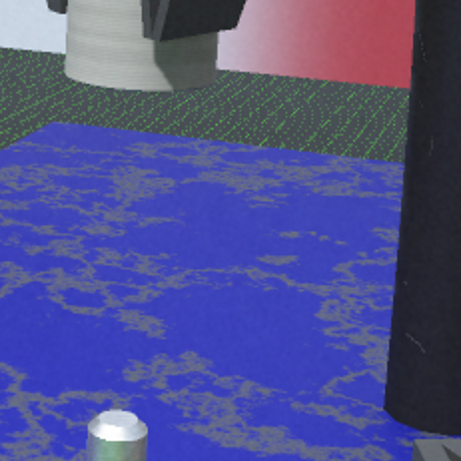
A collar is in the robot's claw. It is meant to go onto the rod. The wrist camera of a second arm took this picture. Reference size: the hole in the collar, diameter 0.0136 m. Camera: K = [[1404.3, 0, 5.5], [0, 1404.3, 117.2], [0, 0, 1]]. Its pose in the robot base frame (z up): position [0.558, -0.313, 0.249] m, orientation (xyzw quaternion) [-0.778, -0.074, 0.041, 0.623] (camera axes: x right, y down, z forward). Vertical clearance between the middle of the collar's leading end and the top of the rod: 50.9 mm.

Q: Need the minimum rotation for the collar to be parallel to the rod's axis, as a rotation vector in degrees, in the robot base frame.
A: [0, 0, 0]
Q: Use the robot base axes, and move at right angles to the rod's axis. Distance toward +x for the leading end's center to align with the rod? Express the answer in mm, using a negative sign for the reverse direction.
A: -0.7
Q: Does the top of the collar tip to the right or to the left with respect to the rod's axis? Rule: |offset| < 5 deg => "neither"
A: neither
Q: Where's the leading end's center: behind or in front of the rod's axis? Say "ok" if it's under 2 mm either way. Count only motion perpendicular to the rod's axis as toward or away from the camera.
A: ok
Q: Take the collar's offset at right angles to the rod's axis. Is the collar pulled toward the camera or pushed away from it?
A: pulled
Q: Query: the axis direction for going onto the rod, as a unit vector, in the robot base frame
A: [0.00, 0.00, -1.00]
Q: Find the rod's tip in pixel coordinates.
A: (118, 418)
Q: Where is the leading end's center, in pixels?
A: (139, 77)
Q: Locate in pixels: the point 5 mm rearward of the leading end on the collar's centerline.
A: (141, 41)
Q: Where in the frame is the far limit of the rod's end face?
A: (118, 410)
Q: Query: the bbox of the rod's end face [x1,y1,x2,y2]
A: [98, 410, 138, 427]
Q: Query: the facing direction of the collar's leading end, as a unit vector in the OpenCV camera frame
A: [-0.03, 0.97, 0.22]
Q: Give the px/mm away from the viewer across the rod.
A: 2.9
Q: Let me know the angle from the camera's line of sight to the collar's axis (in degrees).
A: 79.0 deg
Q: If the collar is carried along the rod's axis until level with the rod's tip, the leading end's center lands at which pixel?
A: (122, 422)
